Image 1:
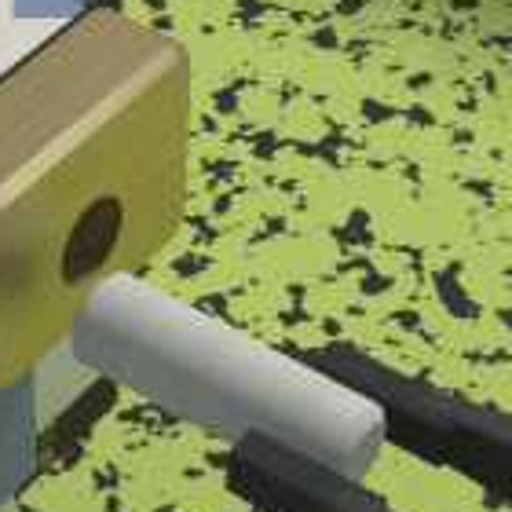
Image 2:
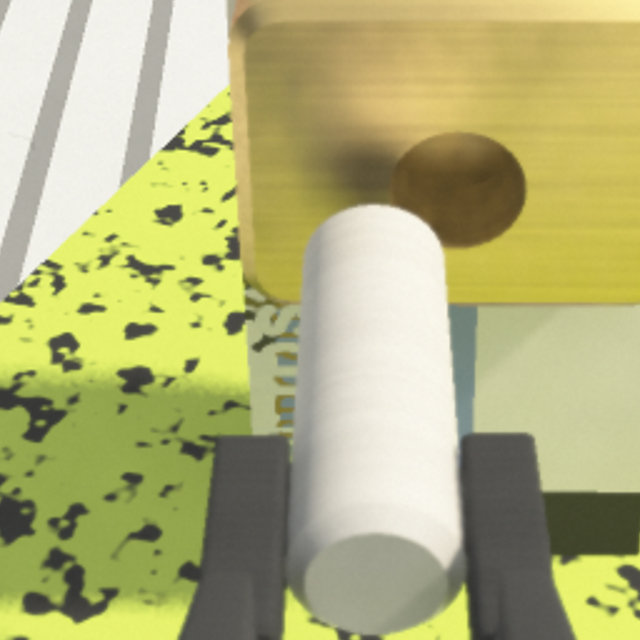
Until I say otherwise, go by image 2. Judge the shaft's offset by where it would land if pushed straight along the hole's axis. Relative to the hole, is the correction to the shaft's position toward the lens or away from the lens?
Toward the lens
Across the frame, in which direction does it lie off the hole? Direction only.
left
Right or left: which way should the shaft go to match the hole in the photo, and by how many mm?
Right, 9.9 mm
